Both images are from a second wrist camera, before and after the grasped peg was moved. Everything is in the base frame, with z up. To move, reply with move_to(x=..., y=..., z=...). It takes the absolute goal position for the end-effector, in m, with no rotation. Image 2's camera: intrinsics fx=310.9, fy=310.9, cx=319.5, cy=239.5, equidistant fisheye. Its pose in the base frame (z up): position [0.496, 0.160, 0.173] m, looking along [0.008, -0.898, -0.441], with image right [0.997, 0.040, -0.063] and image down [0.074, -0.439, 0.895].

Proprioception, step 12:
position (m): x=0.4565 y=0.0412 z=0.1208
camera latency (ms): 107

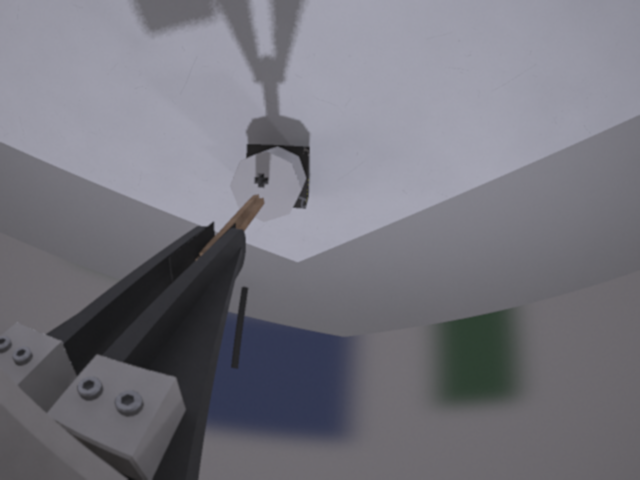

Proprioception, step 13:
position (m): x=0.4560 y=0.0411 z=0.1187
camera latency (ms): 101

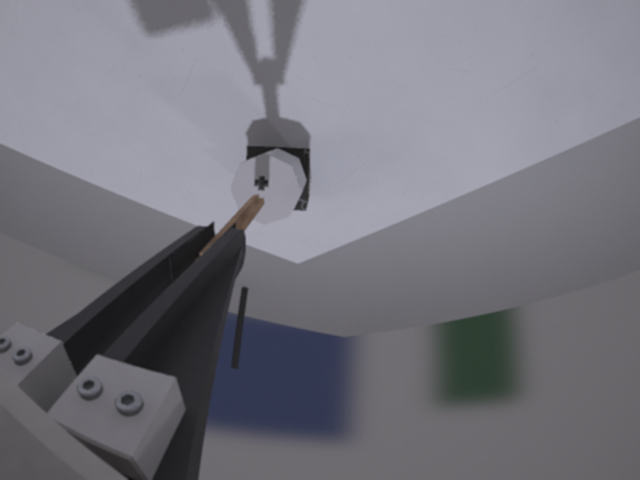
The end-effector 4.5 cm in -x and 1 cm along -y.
move_to(x=0.4110, y=0.0311, z=0.1187)

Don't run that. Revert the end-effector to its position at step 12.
move_to(x=0.4565, y=0.0412, z=0.1208)

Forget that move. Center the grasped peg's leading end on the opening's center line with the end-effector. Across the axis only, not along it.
move_to(x=0.4561, y=0.0481, z=0.1120)
